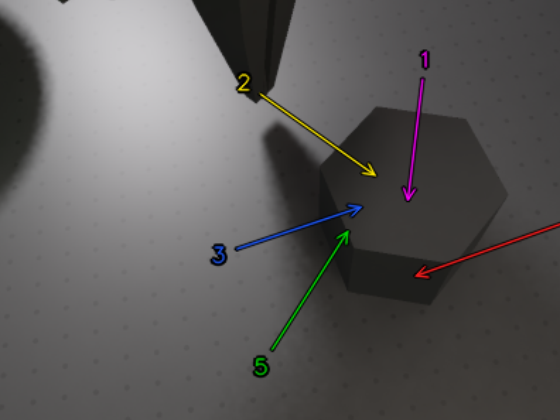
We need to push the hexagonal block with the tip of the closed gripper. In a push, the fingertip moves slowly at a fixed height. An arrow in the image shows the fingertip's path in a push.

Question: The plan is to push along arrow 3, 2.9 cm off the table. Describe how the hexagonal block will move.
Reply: It slides along with almost no turn.
